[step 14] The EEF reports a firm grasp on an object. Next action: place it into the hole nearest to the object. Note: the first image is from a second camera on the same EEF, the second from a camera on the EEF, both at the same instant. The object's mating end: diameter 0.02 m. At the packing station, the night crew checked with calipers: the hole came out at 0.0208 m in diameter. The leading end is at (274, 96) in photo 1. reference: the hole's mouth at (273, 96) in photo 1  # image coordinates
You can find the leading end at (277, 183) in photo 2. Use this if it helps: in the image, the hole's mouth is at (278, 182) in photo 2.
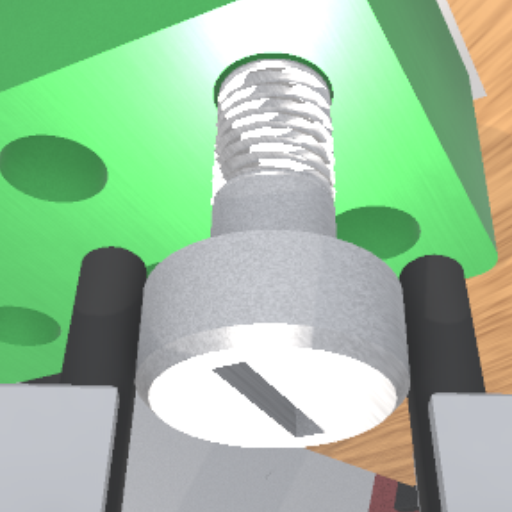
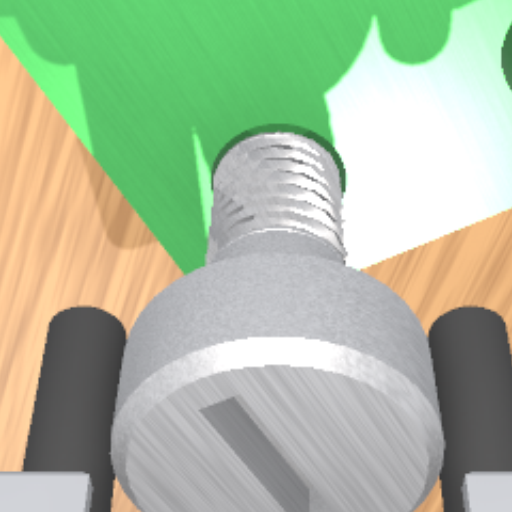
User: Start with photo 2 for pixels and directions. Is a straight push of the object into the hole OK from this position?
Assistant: Yes. It's lined up and straight, so guide it straight in.
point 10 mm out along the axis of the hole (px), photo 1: (272, 140)
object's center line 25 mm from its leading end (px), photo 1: (273, 214)
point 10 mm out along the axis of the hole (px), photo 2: (278, 221)
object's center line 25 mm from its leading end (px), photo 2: (277, 289)
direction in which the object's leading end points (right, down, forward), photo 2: [0.00, -0.65, 0.76]
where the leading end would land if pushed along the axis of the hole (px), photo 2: (277, 183)
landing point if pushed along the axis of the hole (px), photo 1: (274, 95)
